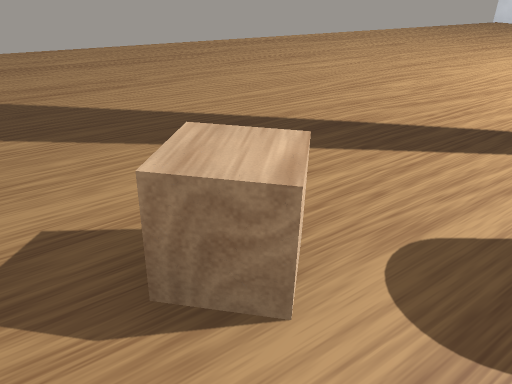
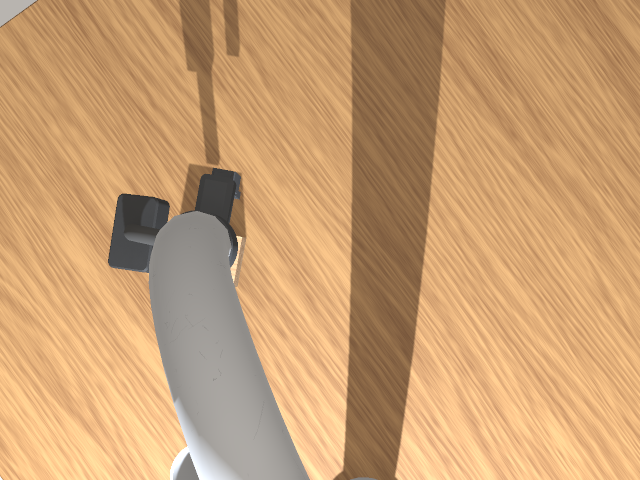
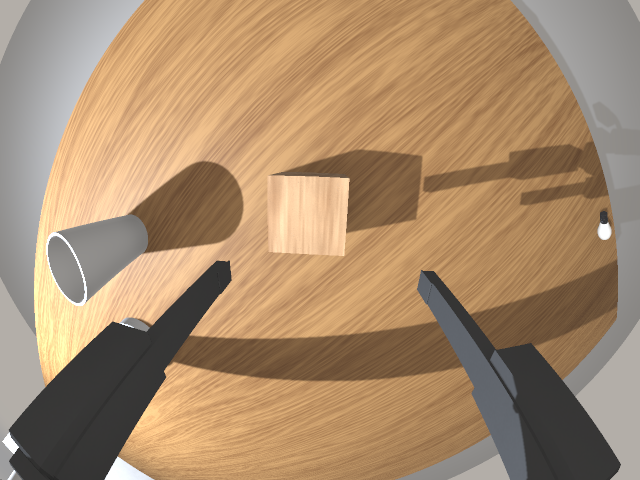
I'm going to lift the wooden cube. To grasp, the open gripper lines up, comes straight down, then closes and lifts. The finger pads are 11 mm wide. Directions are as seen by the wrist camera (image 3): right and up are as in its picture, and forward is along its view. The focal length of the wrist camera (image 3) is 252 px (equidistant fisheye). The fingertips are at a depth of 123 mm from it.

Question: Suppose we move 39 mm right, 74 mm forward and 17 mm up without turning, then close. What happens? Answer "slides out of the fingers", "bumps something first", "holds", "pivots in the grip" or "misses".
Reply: bumps something first

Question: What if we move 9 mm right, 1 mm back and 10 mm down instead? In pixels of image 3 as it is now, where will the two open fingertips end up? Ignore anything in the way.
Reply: (246, 289) and (434, 297)

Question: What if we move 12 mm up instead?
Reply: (231, 246) and (420, 256)
